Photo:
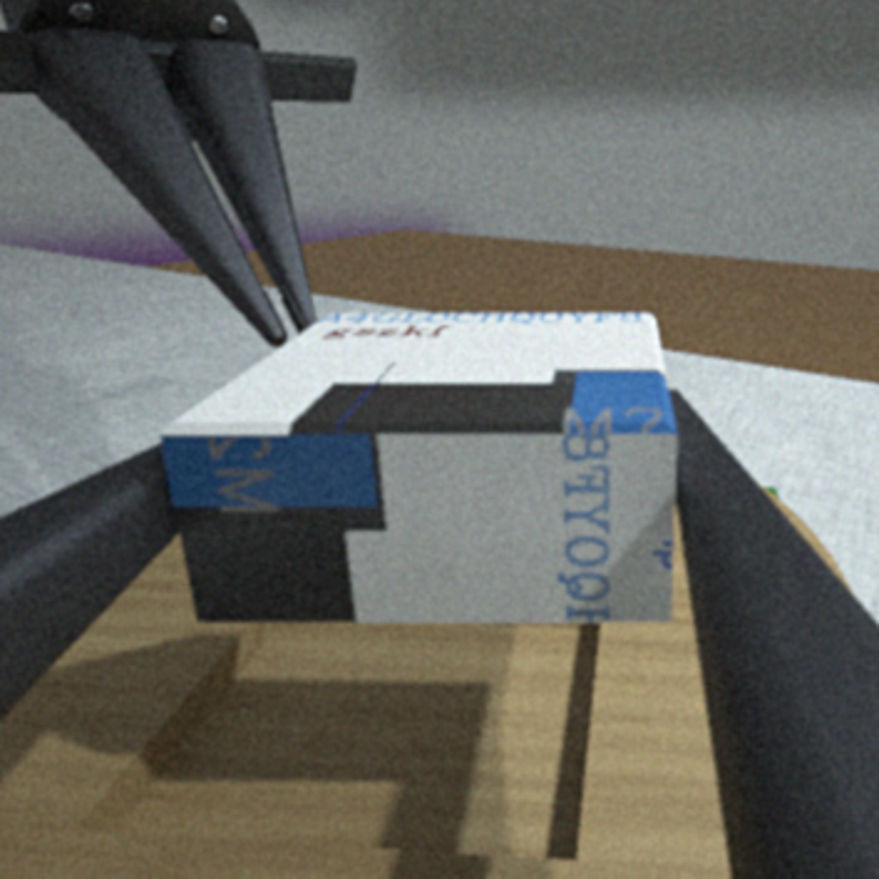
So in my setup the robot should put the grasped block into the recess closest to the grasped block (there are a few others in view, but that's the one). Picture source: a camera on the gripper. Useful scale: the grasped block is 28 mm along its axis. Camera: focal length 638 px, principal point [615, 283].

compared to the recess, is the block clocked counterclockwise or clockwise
counterclockwise
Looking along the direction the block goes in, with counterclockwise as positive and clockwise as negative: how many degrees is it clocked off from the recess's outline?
3°
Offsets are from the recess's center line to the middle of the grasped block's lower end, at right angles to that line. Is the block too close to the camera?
Yes.
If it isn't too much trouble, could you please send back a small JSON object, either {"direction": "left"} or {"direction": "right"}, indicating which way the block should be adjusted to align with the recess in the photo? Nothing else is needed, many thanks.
{"direction": "left"}
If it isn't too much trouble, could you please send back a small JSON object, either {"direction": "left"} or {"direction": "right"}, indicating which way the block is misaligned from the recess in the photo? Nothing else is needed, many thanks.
{"direction": "right"}
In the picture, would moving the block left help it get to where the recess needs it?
Yes
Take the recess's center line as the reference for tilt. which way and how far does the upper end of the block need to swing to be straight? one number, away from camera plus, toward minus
+2°
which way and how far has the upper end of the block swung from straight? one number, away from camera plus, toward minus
-2°
